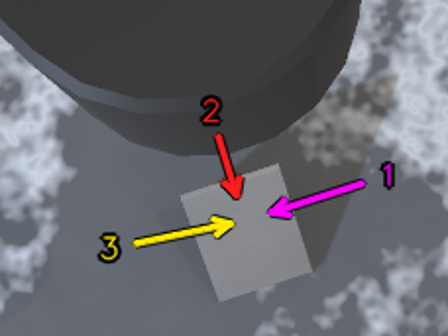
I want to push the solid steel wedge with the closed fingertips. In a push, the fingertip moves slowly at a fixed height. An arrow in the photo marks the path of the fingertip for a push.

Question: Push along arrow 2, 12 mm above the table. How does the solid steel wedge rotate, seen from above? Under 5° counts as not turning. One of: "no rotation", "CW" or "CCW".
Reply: no rotation
